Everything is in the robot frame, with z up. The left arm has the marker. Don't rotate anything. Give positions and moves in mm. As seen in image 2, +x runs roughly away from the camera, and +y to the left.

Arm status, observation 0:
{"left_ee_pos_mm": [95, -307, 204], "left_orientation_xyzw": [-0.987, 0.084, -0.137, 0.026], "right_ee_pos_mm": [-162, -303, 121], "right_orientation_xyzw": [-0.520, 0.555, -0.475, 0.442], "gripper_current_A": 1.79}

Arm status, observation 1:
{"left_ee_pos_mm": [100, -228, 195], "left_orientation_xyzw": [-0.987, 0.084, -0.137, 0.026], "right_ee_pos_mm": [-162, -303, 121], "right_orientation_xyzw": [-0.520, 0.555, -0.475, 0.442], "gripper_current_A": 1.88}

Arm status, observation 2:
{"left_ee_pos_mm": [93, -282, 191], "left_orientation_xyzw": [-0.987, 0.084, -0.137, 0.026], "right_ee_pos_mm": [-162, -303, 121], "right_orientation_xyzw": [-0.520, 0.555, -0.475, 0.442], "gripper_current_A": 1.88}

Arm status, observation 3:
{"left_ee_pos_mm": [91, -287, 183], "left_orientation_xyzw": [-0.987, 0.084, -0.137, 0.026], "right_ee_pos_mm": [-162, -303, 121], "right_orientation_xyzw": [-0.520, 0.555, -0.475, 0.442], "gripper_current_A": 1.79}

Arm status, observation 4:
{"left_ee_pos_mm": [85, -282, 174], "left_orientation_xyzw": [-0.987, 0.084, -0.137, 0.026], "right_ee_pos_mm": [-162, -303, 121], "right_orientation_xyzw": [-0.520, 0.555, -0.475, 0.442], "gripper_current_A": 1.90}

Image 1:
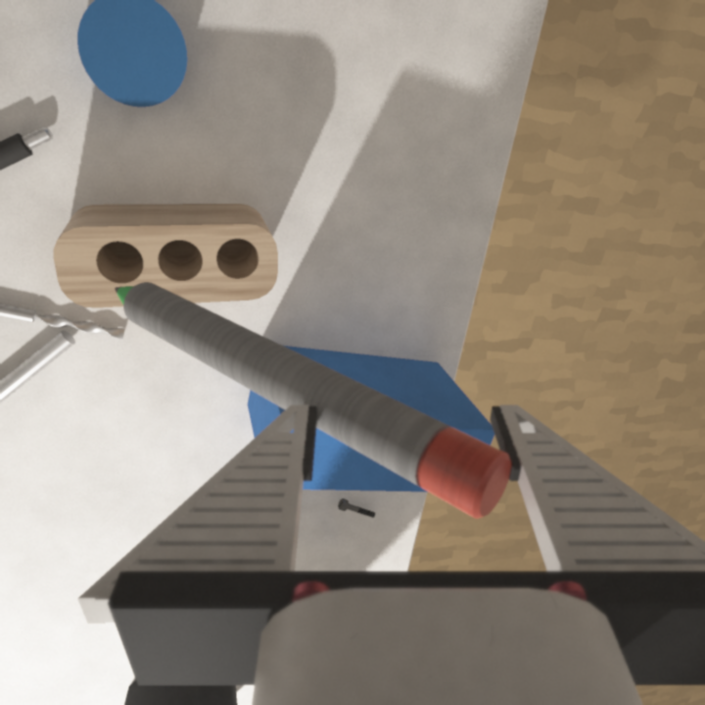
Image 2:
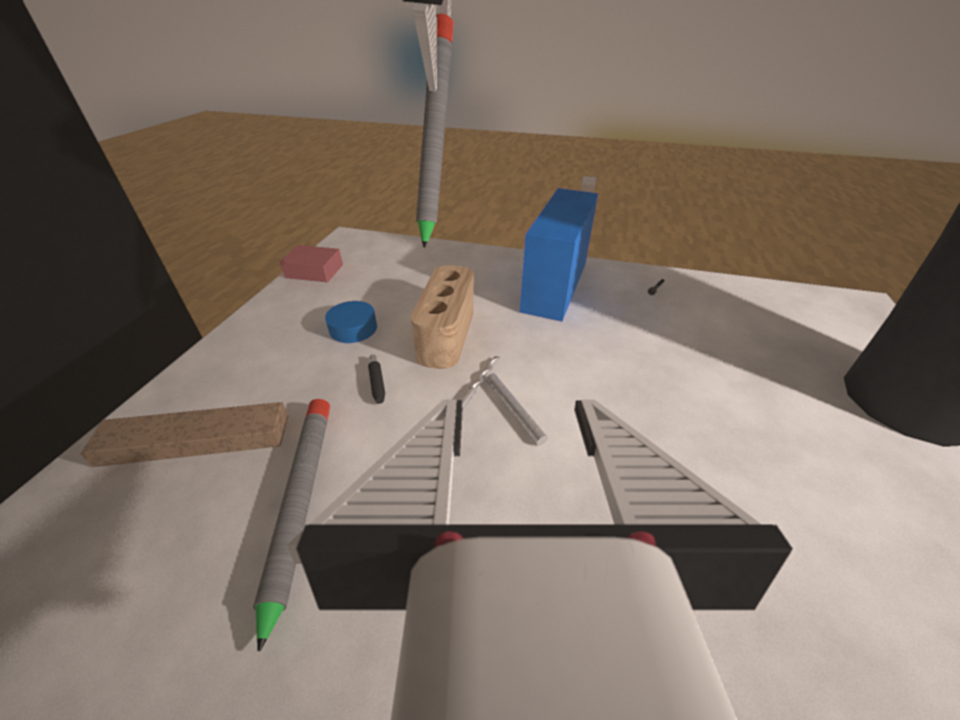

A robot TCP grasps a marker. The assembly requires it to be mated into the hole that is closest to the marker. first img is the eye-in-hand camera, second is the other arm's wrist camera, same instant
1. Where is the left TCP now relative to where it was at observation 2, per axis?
[-8, 0, -17]
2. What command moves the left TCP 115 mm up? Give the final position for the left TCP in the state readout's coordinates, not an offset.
[85, -282, 289]
